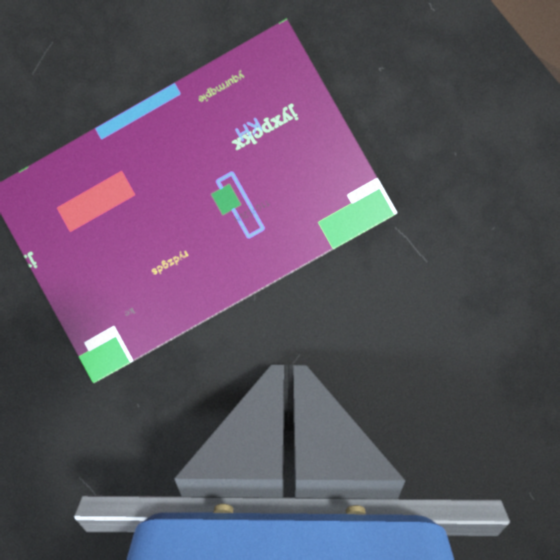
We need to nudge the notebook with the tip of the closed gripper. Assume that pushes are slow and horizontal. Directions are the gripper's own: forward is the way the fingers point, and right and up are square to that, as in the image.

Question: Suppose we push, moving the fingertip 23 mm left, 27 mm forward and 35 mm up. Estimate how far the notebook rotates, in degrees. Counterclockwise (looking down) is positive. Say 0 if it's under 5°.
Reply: 0

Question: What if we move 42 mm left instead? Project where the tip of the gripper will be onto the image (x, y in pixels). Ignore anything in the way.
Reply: [178, 374]
